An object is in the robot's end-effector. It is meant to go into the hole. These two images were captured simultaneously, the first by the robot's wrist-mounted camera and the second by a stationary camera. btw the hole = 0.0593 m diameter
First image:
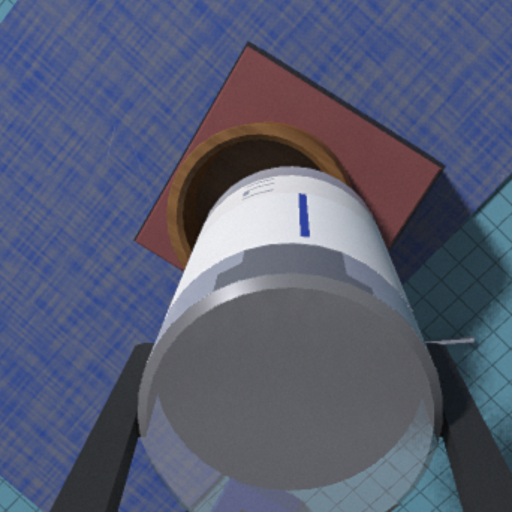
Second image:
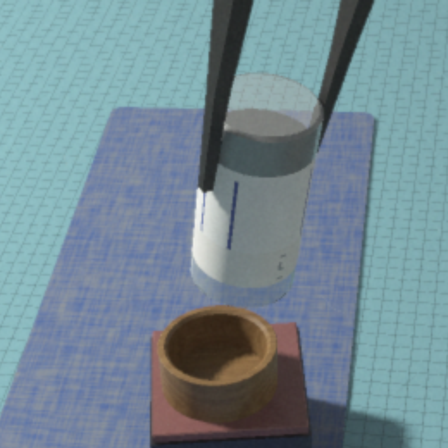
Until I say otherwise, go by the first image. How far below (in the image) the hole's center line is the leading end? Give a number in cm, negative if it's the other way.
0.50
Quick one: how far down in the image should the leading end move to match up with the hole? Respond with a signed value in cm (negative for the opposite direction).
-0.50
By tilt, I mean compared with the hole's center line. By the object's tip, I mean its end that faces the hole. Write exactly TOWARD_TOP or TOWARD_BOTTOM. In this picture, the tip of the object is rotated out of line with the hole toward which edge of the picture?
TOWARD_TOP
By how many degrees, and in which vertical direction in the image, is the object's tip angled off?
6° up
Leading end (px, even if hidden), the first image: (290, 255)
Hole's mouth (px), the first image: (258, 219)
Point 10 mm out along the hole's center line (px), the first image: (255, 223)
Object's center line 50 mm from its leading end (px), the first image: (290, 312)
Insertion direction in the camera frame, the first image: [0.09, -0.20, 0.98]
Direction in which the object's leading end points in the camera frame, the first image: [0.00, -0.31, 0.95]
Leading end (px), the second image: (241, 275)
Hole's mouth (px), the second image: (217, 343)
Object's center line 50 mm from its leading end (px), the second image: (251, 201)
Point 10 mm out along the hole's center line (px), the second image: (216, 330)
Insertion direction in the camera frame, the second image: [0.07, 0.64, 0.76]
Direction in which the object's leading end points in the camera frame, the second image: [-0.07, 0.61, 0.79]
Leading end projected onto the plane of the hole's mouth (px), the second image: (244, 337)
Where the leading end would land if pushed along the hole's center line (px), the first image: (301, 233)
